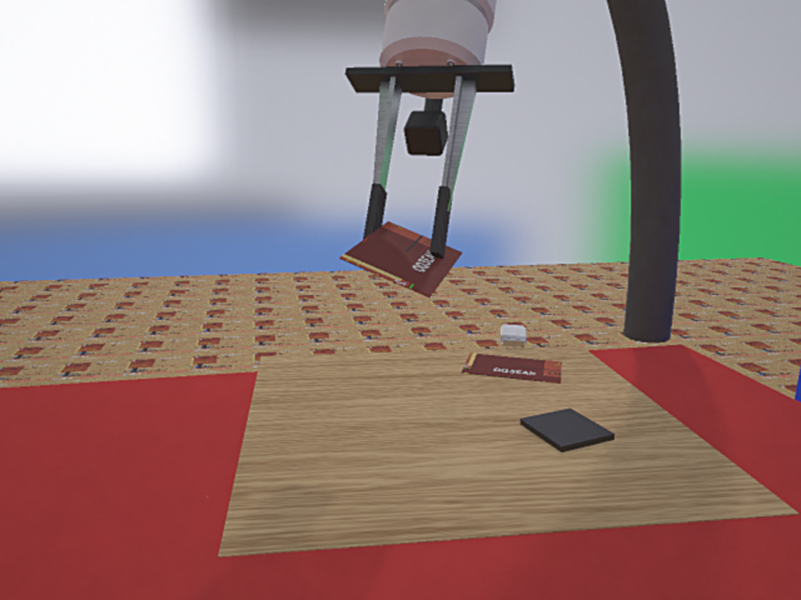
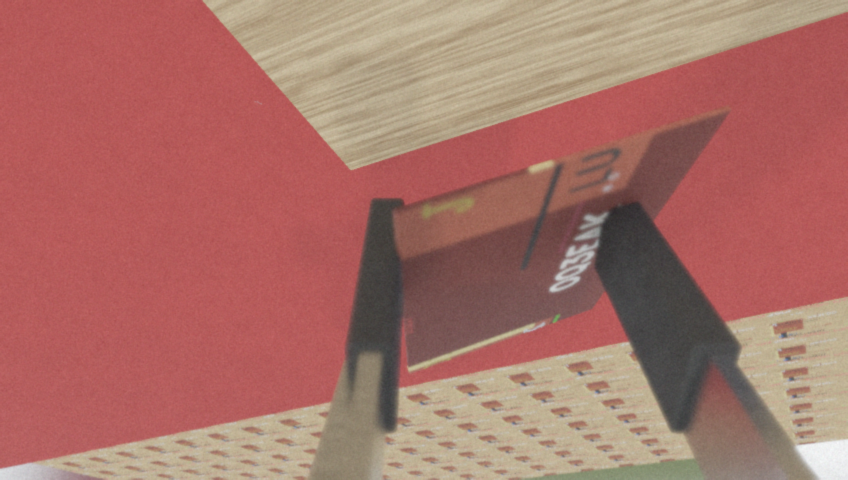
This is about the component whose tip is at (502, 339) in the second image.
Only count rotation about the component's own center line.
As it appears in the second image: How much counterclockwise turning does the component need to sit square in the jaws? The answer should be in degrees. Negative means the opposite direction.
-20

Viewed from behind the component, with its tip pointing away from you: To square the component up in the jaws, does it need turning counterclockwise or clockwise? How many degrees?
Clockwise, 20°

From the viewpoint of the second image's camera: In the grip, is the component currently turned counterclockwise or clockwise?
Counterclockwise

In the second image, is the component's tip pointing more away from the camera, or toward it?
Away

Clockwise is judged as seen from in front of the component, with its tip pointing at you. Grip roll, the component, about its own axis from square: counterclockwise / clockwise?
Clockwise
